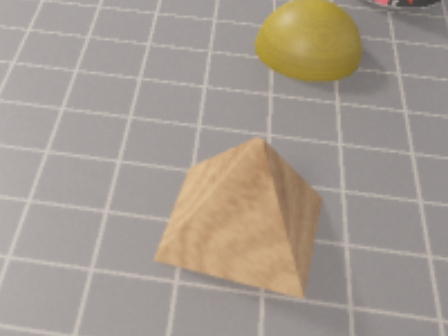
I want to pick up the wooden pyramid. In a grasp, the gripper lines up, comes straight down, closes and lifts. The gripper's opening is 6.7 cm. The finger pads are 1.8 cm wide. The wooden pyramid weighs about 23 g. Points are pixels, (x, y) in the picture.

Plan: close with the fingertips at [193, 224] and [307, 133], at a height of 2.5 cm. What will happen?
It slips out of the fingers as they lift.
